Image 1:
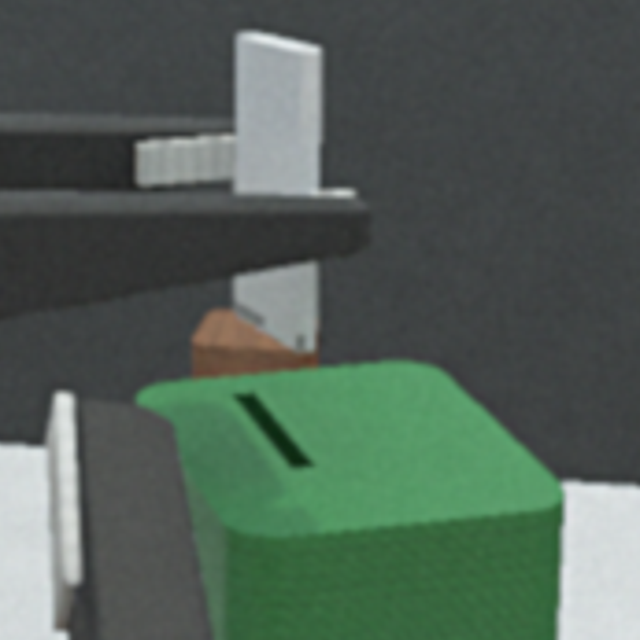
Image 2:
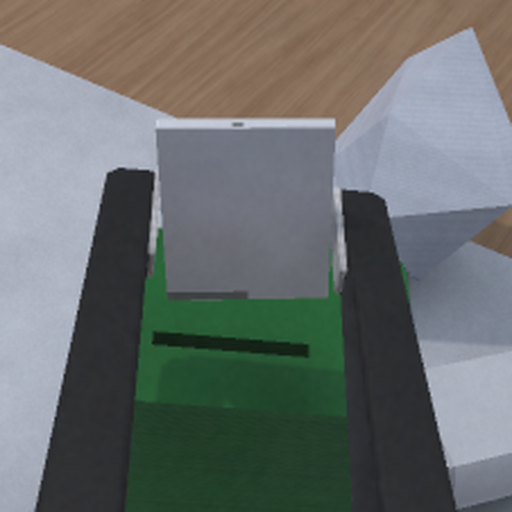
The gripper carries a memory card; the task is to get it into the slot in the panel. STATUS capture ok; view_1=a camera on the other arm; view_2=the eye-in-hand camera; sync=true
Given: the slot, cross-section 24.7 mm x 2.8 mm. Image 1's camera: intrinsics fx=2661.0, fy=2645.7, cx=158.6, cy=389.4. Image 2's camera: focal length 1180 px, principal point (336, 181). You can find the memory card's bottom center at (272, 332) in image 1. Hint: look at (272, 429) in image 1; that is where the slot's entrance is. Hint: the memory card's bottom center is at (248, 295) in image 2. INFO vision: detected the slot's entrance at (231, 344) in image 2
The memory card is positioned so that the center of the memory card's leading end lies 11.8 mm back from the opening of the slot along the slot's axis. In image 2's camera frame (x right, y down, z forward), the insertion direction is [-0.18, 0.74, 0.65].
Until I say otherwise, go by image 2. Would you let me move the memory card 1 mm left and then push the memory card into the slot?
Not yet. Swing the memory card's upper end 8° right, pivoting on its bottom. Then make that move, and slide it straight in.
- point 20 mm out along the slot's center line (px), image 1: (272, 258)
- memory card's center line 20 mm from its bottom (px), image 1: (275, 152)
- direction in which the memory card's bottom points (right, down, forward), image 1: [-0.01, 0.98, 0.20]
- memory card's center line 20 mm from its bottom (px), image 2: (246, 192)
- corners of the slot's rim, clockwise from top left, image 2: (153, 331), (308, 344), (309, 357), (152, 344)
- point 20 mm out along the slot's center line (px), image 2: (248, 255)
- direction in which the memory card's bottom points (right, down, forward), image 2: [-0.04, 0.78, 0.62]
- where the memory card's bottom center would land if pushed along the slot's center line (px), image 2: (238, 346)
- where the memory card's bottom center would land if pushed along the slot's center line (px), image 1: (272, 432)
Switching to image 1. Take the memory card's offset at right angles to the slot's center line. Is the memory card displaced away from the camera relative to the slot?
No
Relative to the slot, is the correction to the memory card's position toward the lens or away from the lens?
Away from the lens
